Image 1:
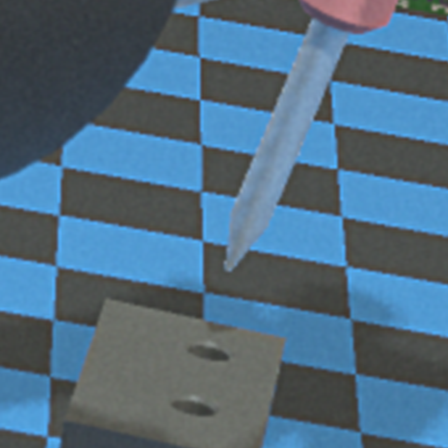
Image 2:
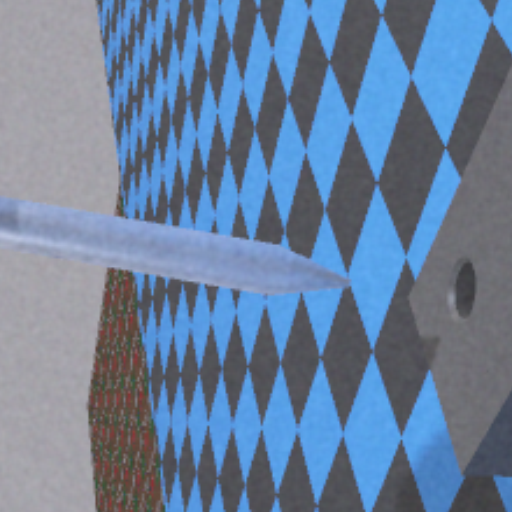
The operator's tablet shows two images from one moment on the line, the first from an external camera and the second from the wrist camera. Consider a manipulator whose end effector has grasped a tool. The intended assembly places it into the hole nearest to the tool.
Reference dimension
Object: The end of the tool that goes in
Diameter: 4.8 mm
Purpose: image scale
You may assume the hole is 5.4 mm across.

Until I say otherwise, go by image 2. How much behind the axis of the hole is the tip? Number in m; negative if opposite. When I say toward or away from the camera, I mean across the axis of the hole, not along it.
0.000
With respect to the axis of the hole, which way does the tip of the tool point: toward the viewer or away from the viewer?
Toward
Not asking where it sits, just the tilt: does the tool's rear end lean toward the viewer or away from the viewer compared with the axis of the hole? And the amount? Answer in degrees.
Away, 7.3 degrees
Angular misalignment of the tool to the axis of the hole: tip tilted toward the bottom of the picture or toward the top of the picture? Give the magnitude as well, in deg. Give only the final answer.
Down, 7.4 degrees
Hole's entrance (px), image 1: (209, 350)
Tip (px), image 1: (227, 270)
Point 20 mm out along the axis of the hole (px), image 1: (240, 202)
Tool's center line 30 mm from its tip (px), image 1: (317, 57)
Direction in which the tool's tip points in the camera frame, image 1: [-0.34, 0.87, 0.36]
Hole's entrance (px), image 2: (461, 290)
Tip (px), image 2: (349, 283)
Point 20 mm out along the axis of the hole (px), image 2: (256, 281)
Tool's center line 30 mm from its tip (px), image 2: (36, 228)
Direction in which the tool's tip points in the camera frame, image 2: [0.99, 0.17, 0.00]
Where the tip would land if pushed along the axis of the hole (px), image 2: (461, 288)
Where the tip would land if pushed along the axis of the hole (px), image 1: (210, 351)
